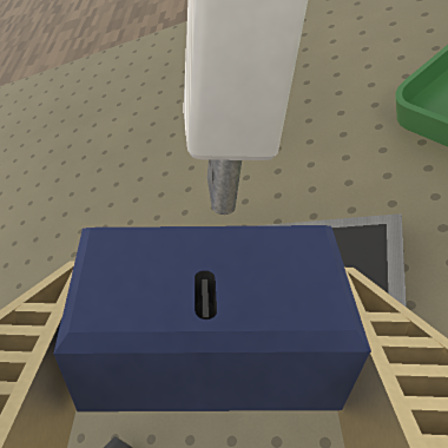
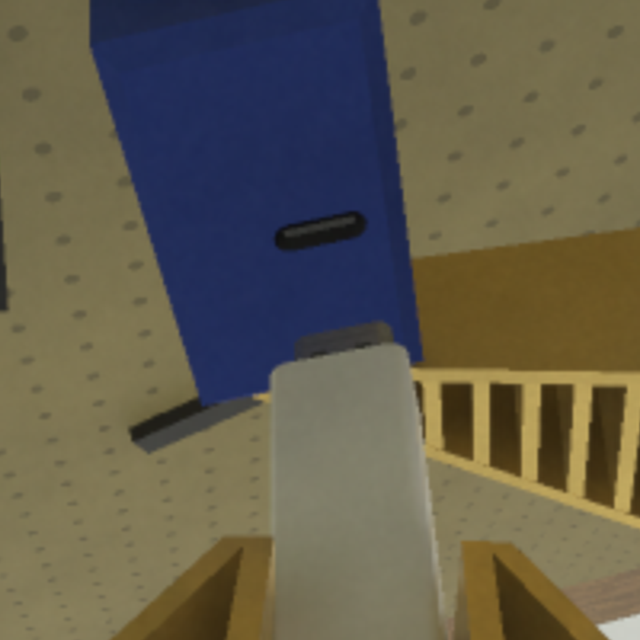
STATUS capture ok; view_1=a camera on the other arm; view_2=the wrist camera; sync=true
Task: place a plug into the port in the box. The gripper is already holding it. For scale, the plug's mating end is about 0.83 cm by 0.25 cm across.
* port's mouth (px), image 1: (205,293)
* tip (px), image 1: (220,193)
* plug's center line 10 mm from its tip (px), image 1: (230,105)
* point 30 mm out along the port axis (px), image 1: (211,80)
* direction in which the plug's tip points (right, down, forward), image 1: [-0.05, 0.75, 0.66]
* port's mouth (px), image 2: (320,231)
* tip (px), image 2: (342,338)
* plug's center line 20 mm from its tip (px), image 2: (353,506)
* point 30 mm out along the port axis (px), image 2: (365,457)
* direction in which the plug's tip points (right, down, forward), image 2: [-0.01, -0.74, 0.68]
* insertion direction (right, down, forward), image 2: [-0.10, -0.76, 0.64]
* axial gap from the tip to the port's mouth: 17.2 mm
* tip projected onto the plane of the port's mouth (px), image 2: (318,219)
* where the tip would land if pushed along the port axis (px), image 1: (215,294)

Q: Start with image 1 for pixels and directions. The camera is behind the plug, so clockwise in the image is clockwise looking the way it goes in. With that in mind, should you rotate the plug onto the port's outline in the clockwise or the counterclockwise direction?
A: Rotate it in the clockwise direction.

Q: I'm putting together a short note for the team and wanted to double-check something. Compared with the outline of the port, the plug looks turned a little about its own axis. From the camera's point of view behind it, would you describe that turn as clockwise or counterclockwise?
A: Counterclockwise

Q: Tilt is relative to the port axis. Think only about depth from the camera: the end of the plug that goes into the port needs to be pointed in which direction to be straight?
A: Away from the camera

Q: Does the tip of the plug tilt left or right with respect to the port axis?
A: left

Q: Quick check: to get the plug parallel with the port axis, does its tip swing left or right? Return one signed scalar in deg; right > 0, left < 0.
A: 3

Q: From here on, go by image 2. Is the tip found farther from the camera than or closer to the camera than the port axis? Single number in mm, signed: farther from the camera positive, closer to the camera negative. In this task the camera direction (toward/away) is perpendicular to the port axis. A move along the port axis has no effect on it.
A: -1.3
